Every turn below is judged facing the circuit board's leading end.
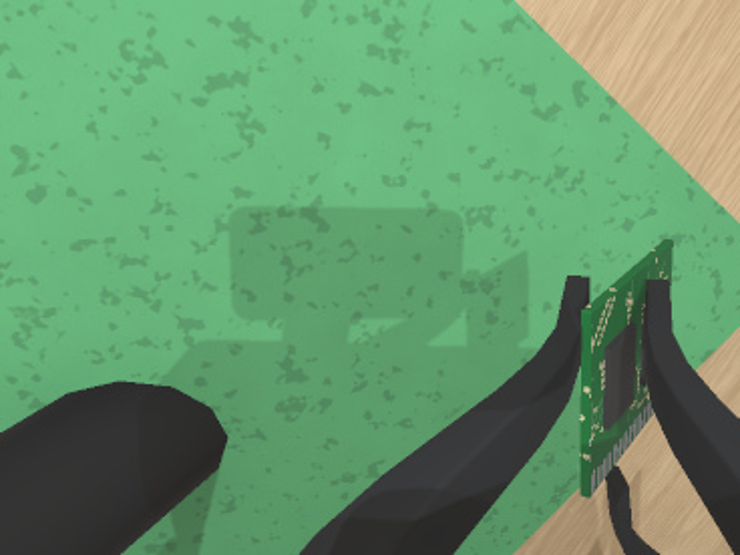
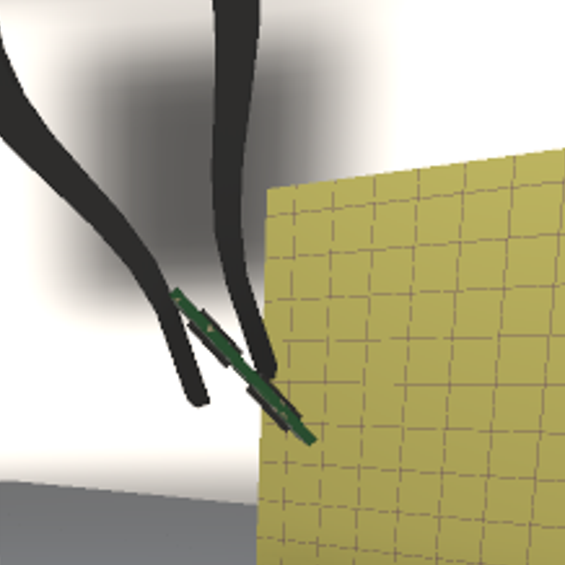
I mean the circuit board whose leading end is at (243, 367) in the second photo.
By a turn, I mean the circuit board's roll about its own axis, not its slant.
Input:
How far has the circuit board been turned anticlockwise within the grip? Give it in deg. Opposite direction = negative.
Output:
+23
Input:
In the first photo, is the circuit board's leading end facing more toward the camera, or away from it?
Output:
Away
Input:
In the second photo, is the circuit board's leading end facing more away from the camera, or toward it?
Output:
Toward
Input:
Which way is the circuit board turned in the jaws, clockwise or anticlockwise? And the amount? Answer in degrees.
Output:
23° anticlockwise
